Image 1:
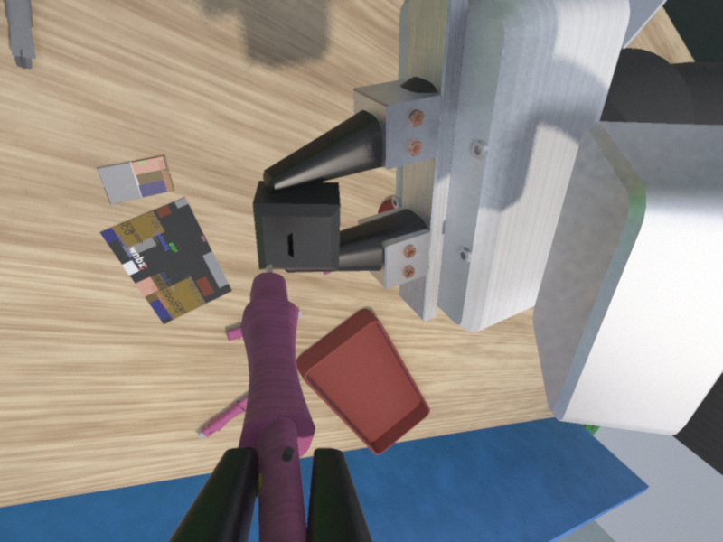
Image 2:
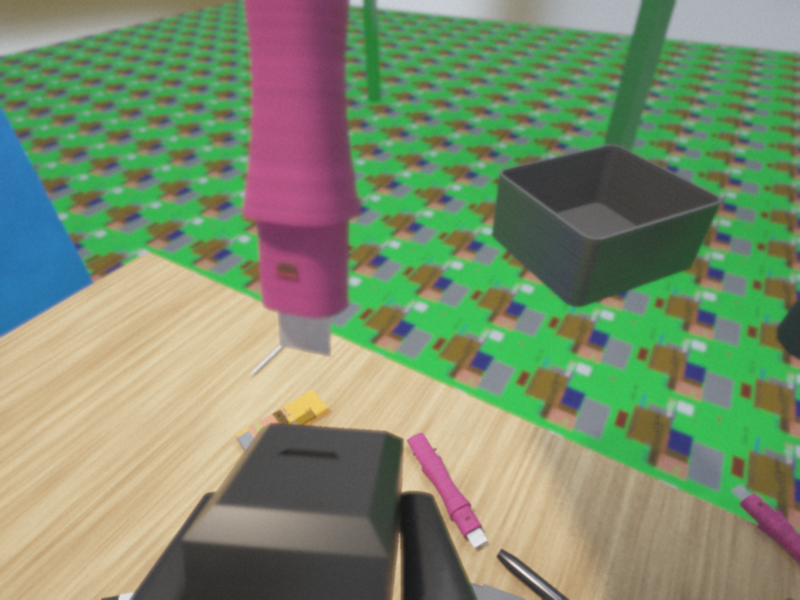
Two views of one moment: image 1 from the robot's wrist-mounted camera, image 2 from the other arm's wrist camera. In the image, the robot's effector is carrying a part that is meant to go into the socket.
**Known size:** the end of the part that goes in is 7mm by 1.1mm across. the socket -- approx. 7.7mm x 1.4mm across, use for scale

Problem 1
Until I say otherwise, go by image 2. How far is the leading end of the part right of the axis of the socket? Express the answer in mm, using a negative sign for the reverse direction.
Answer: -0.2
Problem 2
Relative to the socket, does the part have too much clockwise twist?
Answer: Yes.
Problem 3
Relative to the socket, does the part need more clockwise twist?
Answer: No.
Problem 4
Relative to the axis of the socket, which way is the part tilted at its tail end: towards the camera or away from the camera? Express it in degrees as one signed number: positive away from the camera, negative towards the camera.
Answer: -7.7
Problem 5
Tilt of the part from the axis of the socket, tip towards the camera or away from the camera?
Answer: away
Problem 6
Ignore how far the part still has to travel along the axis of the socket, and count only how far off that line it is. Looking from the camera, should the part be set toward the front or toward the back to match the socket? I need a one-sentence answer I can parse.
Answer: It should be set toward the front.
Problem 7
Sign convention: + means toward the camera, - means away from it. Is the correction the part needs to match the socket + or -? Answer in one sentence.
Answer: The correction is +.
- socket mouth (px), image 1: x=290, y=245
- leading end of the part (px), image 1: x=267, y=275
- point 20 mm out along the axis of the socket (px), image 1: x=285, y=292
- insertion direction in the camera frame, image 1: [-0.07, -0.57, 0.82]
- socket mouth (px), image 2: x=310, y=453
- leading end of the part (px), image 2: x=307, y=349
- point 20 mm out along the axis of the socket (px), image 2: x=308, y=289
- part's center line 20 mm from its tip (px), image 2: x=302, y=185
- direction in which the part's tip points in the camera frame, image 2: [-0.05, 0.93, 0.37]
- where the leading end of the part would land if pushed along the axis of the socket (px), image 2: x=308, y=432
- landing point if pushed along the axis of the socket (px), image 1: x=271, y=250
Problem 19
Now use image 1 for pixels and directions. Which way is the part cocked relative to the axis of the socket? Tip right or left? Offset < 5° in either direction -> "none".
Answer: left
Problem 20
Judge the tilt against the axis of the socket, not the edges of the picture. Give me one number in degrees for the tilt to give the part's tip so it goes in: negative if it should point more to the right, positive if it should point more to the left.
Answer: -7.3°
